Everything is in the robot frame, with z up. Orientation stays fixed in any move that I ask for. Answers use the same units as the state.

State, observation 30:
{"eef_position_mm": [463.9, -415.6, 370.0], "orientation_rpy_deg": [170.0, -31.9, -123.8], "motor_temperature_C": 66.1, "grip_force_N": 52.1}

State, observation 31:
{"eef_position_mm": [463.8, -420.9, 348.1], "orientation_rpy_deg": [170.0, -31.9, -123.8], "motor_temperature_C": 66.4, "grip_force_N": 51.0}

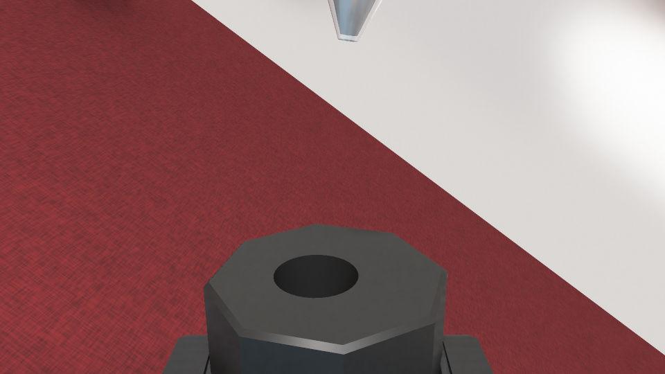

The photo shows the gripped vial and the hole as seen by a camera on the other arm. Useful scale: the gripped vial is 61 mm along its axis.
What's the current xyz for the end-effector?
[463.8, -420.9, 348.1]
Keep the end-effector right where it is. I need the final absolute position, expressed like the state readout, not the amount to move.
[463.8, -420.9, 348.1]
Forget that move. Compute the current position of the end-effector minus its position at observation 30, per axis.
[-0.1, -5.3, -21.9]
